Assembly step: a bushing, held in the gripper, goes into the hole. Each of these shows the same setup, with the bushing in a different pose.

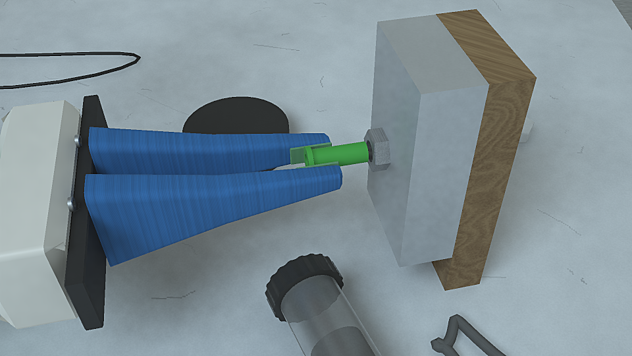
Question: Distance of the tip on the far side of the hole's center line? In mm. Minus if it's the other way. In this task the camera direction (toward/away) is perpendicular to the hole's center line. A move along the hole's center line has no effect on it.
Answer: 0.0

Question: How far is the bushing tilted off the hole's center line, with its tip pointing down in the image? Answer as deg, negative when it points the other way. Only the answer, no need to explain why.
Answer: 0

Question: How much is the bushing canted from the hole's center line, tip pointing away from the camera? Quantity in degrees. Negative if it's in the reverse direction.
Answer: 0
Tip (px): (365, 151)
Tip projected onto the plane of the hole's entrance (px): (369, 151)

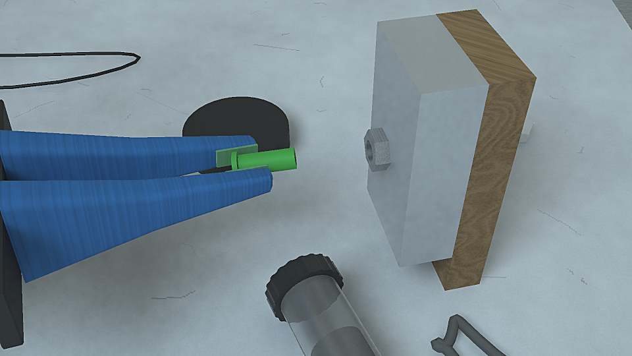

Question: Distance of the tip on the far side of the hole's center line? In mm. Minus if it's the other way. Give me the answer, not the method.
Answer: -1.2

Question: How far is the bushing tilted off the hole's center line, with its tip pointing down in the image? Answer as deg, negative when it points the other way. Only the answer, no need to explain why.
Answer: 1

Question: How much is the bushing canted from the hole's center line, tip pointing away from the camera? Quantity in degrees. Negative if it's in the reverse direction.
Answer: -12
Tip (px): (295, 158)
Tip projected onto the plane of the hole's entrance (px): (369, 146)

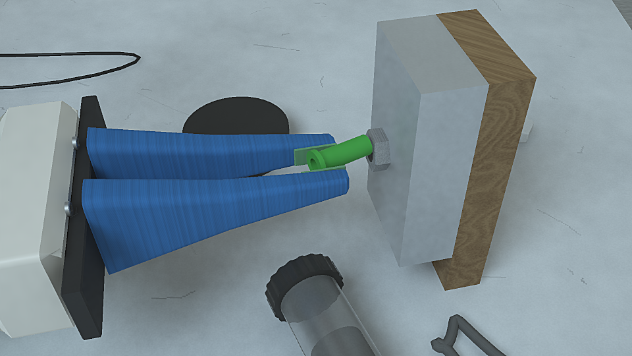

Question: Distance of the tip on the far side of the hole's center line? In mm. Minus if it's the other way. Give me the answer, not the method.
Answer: -2.4

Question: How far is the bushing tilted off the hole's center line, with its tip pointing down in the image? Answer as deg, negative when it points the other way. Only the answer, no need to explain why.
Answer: -11

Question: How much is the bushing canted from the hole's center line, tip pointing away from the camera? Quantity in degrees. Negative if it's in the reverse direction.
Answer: 16
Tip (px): (366, 144)
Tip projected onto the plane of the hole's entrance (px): (369, 144)

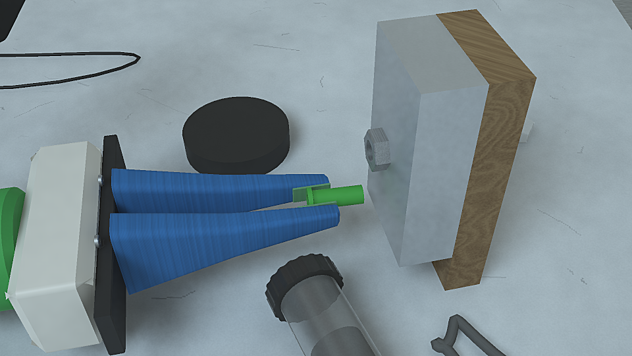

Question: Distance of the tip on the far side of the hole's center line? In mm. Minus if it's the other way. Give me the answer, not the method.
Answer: 23.4

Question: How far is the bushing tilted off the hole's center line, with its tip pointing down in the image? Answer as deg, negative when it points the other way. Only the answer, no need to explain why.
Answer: 3

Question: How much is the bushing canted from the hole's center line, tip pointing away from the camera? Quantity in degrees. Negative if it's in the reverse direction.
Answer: -3
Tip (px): (362, 194)
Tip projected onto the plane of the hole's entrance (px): (363, 194)

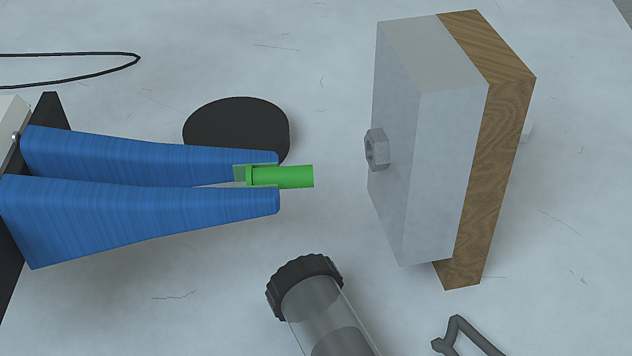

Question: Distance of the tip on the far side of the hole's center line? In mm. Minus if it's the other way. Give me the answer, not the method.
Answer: -16.3

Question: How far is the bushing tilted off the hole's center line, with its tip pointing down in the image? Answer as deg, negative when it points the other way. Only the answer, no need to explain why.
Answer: 5

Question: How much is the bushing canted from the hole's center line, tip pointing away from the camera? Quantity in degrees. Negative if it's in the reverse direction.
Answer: -8
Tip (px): (313, 175)
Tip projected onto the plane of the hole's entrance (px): (382, 164)

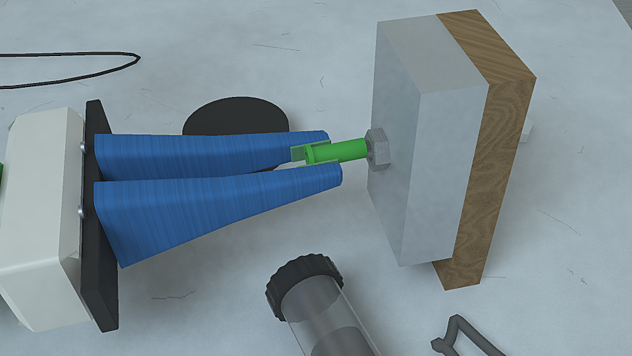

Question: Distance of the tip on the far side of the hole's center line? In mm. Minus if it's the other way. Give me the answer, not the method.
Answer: 6.4

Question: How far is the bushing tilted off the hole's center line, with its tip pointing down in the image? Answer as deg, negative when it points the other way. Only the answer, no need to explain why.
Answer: -2

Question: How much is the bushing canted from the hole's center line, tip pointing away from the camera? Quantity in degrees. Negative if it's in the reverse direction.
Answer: 0
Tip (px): (364, 147)
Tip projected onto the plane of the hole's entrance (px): (365, 147)
